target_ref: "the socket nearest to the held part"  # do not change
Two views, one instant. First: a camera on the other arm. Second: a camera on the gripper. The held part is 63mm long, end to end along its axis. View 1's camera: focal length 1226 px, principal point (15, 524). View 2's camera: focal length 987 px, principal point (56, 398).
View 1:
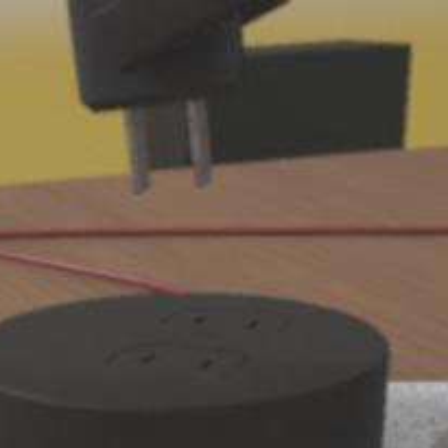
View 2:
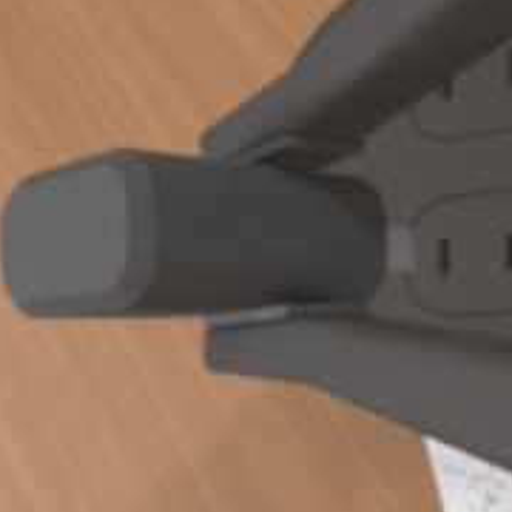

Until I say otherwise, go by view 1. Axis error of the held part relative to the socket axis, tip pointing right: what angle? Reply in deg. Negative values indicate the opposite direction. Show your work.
Tip at (172, 188)
20 mm back along its center line: (161, 81)
If it were straight, that would be at (172, 79)
The difference has a component of 11.6 px left
At about 5.34 px/mm, that's 11.6 / 5.34 = 2.2 mm
Its back end leans asin(2.2 / 20) = 6° that way, so its tip points right
So: 6

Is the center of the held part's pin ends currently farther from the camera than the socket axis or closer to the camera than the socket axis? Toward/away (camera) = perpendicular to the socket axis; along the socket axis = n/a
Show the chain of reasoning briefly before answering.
View 1: tip at (172, 188), socket at (176, 360)
View 2: tip at (375, 254), socket at (476, 254)
Let g be the gap along the axis, d the offset away from view 1's camera, and s the offset to the right in view 1
s ≈ -0.8 mm
In view 1 it looks 33.3 mm out along the axis: 0.96 g + 0.28 d = 33.3
In view 2 it looks 2.5 mm across the axis (down is positive): -0.84 d - 0.54 s = 2.5
Solving: g = 35.4 mm, d = -2.5 mm
So: closer
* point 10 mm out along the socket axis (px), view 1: (176, 313)
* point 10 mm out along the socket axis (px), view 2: (450, 250)
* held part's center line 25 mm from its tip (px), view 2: (269, 249)
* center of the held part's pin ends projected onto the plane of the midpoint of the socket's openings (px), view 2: (476, 268)
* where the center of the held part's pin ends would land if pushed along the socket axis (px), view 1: (173, 363)

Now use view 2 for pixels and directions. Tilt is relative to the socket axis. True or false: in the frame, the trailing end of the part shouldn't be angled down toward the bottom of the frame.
True
